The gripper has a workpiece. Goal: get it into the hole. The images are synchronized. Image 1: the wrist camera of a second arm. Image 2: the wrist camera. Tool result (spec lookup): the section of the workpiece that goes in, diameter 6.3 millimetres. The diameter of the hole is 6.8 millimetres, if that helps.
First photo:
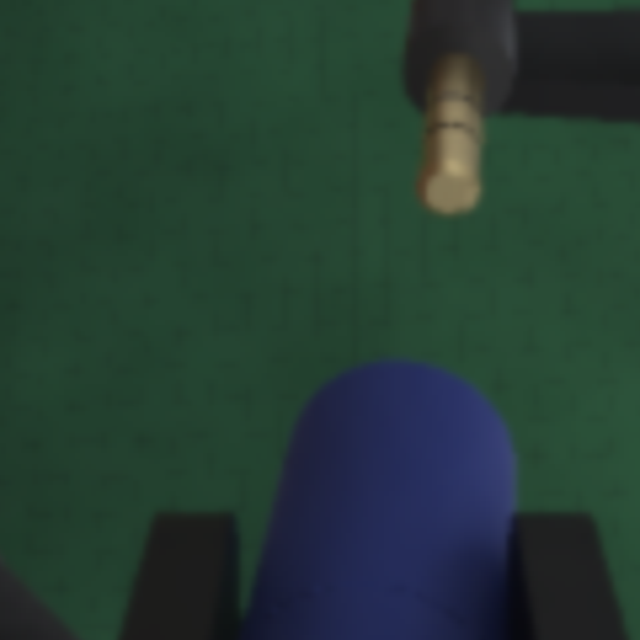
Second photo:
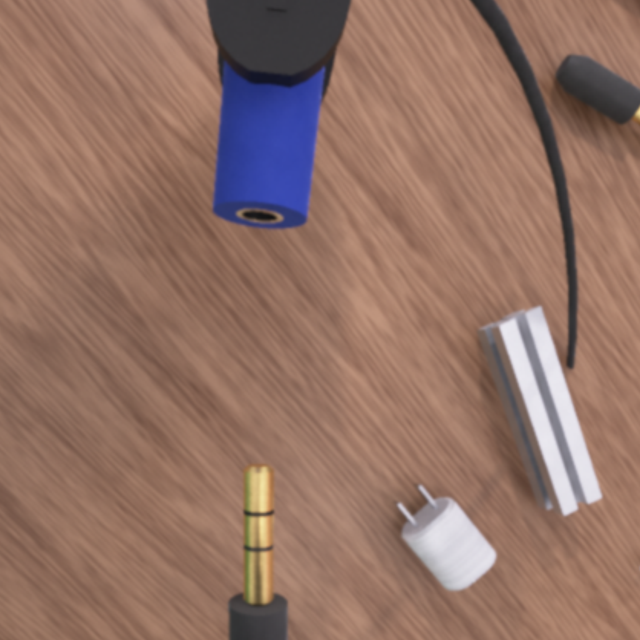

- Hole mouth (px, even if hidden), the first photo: (400, 465)
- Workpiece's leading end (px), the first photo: (447, 192)
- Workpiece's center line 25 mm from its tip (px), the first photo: (455, 92)
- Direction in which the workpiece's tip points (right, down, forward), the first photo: [-0.07, 0.33, -0.94]
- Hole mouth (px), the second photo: (259, 215)
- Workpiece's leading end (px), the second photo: (258, 465)
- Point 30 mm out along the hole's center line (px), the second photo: (243, 378)
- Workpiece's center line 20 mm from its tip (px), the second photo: (258, 558)
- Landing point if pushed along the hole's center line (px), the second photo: (285, 216)
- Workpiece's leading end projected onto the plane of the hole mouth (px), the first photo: (421, 410)
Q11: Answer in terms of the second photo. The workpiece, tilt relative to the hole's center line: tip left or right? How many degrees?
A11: Left, 5.9 deg
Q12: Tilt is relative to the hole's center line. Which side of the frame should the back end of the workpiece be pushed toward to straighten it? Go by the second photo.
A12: Left
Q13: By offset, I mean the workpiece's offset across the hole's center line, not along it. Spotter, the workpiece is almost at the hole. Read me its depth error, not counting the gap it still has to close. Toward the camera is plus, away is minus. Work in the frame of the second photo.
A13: +1.7 mm
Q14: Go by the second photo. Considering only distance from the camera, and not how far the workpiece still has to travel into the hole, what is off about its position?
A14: It is too close to the camera
